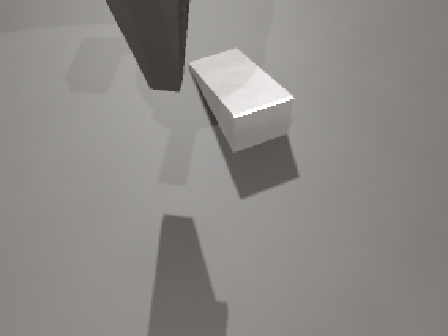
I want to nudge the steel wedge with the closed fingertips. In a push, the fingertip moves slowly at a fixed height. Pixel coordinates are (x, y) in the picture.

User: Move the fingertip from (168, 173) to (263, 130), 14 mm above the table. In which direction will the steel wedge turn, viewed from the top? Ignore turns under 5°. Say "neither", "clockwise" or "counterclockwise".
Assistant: counterclockwise
